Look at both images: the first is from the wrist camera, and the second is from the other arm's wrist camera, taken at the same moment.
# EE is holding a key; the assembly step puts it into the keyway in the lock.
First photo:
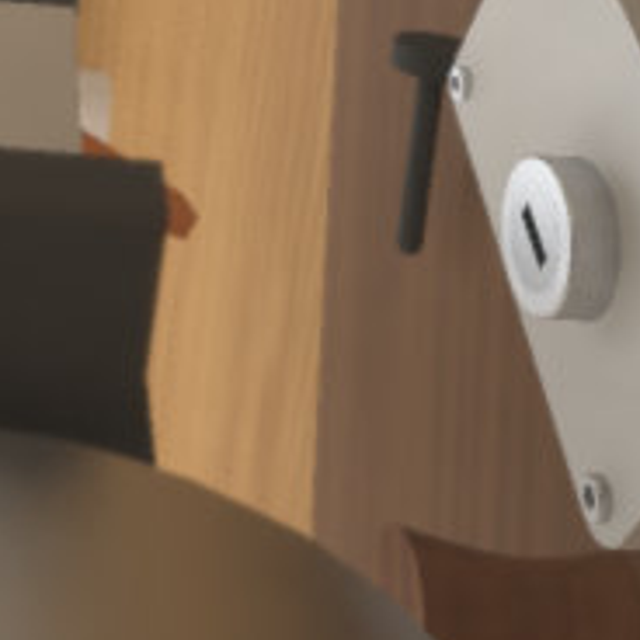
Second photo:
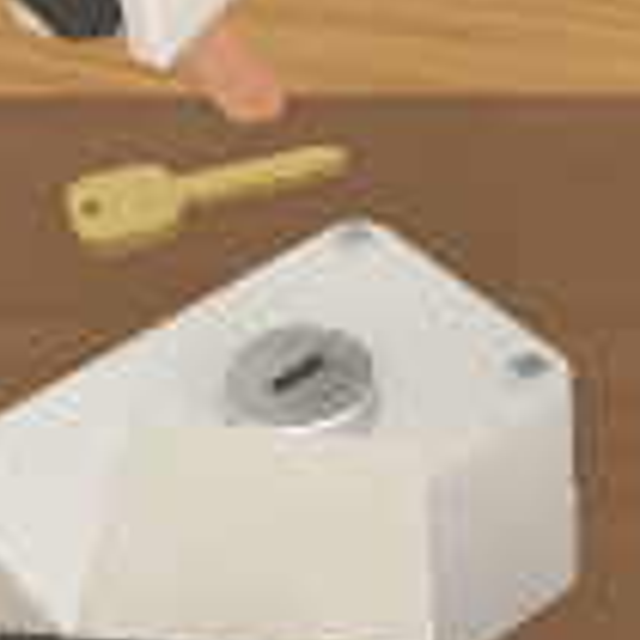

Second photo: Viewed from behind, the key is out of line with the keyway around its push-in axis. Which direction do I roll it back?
Clockwise

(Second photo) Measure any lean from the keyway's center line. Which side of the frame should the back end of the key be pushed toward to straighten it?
Right

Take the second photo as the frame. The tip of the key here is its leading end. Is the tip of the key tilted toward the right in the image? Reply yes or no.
yes

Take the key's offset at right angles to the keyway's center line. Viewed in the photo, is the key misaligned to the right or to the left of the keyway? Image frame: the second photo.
Right

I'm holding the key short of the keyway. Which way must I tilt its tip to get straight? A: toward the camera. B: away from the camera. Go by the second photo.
A

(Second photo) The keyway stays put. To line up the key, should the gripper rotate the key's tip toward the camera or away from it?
Rotate the tip 6.9° toward the camera.
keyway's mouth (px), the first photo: (534, 235)
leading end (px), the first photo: (191, 228)
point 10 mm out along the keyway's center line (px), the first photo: (457, 231)
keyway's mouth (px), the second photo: (298, 374)
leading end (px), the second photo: (274, 107)
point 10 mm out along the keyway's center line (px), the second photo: (290, 315)
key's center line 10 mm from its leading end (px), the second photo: (222, 56)
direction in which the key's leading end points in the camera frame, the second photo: [0.56, 0.54, 0.63]
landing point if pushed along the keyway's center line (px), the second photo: (310, 382)
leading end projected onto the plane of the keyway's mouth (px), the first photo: (528, 247)
